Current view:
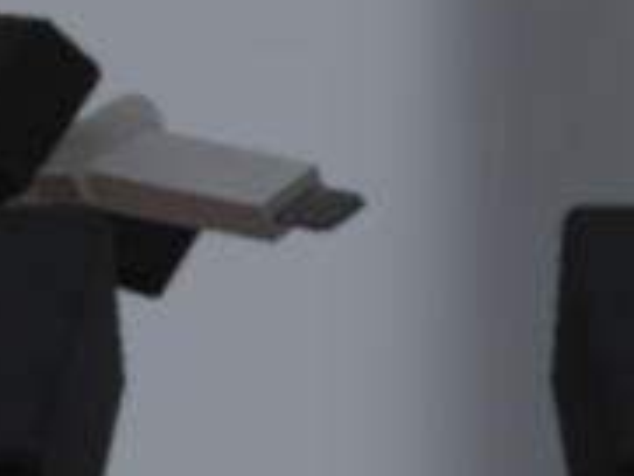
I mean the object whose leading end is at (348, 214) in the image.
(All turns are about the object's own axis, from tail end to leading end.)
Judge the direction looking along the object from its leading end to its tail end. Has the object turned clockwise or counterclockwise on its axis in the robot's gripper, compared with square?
Clockwise
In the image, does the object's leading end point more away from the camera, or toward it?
Toward
